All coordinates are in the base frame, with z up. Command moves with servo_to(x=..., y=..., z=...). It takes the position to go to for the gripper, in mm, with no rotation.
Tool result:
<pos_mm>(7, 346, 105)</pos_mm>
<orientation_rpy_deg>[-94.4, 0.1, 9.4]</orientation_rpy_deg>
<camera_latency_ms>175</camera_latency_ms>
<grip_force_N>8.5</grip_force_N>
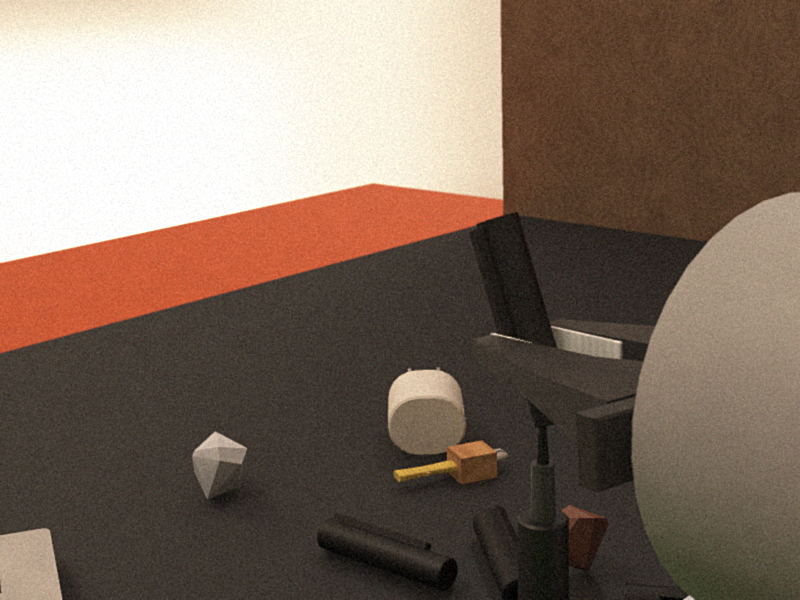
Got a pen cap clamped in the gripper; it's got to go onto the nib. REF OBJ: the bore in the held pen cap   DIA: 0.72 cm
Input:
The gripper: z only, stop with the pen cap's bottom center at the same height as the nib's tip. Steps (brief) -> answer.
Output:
Now at (7, 346, 105)
Move by (0, 0, -2)
x: 7 + 0 = 7
y: 346 + 0 = 346
z: 105 - 2 = 103
Answer: servo_to(x=7, y=346, z=103)
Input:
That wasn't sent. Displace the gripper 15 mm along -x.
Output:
servo_to(x=-8, y=346, z=105)
